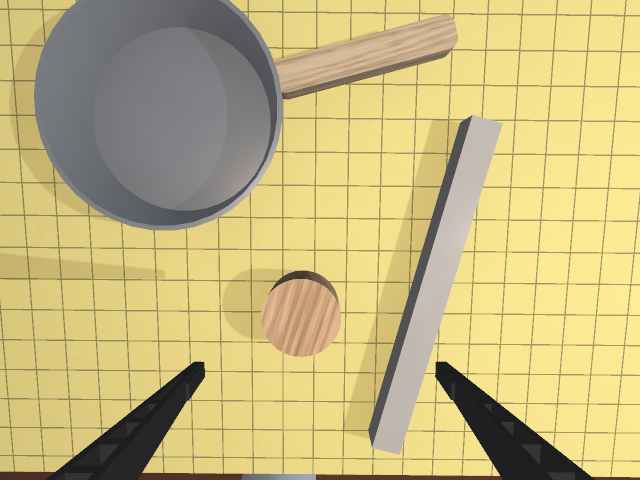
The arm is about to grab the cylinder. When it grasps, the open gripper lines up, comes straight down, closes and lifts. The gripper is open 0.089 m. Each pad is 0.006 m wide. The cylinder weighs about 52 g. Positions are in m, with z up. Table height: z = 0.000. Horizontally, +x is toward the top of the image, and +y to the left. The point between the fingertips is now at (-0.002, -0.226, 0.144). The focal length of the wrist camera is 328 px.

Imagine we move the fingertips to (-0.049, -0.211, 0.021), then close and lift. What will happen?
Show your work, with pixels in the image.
Open fingertips: (243, 349) and (359, 349)
Their height above the table: 0.021 m
Way in: clear.
The fingers overlap it by 0.011 m from their tips.
They only catch its edge, so the first finger pushes it aside.
Answer: A finger catches its edge, and pushes it aside.
